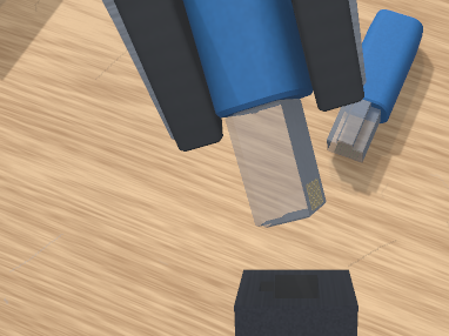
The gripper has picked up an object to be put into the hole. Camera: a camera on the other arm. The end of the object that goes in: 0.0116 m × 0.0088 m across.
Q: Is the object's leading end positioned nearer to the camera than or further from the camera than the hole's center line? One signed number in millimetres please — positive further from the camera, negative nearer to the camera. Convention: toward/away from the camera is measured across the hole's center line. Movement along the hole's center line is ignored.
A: -4.2
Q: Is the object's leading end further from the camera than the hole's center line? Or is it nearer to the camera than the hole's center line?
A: nearer
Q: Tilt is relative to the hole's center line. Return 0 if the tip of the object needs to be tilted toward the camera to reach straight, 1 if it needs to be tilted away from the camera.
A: 1
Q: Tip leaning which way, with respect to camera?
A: Toward the camera.
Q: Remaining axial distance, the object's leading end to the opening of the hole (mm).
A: 11.8 mm
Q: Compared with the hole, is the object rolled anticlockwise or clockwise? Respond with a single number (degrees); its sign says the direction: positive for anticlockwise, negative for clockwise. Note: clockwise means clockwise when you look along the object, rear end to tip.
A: -13
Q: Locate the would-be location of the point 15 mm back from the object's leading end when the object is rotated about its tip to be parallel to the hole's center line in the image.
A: (296, 101)
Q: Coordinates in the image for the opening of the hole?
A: (296, 286)
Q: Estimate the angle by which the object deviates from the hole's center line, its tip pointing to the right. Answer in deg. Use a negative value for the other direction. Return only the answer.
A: +15
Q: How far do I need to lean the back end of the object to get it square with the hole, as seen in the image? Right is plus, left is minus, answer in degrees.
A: 15°
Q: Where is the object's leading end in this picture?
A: (296, 215)
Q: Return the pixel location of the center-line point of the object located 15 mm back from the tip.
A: (267, 105)
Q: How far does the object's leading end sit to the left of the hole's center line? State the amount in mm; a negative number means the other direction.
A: -0.1
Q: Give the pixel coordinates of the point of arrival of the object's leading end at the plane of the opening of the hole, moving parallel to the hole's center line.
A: (296, 294)
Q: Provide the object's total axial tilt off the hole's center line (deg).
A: 16
